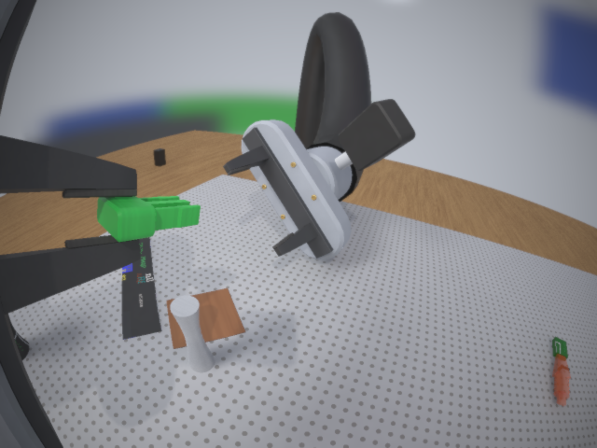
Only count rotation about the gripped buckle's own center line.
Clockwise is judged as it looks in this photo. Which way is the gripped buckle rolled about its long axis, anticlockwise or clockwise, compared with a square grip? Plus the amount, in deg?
clockwise, 18°
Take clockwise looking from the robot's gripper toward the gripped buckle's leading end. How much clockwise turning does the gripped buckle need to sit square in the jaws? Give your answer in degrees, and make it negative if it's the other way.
-18
